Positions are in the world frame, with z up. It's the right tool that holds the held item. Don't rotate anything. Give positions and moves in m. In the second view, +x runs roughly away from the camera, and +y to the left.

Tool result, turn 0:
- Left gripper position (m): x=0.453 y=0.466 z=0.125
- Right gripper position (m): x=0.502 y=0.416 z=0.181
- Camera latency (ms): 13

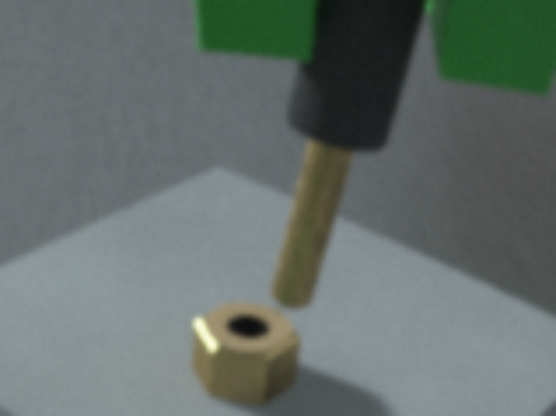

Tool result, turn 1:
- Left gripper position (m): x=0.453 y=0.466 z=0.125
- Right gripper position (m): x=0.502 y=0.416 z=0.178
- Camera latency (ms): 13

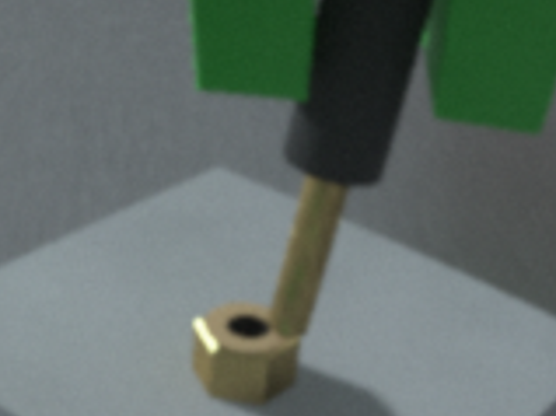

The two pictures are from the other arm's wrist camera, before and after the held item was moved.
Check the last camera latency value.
13 ms
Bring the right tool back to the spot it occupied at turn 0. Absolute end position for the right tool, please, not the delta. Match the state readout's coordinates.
x=0.502 y=0.416 z=0.181
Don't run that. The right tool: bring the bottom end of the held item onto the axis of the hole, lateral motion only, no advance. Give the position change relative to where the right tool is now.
x=0.003 y=0.003 z=0.000
